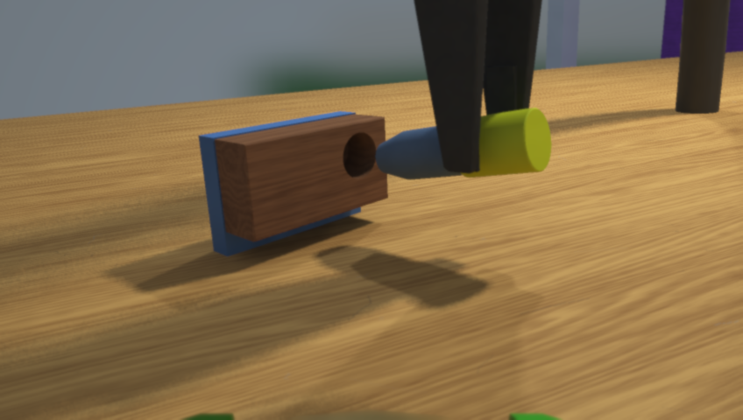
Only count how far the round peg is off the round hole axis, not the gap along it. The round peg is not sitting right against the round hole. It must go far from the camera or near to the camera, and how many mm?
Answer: Far from the camera, by 2 mm.

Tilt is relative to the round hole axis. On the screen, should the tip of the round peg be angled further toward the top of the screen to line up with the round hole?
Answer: Yes

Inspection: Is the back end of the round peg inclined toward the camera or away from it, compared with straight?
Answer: The back end is inclined 3.6° away from the camera.

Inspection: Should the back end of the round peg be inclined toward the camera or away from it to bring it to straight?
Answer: The back end should be inclined 3.6° toward the camera.

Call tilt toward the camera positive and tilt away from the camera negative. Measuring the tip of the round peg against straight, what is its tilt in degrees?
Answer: +3.6°
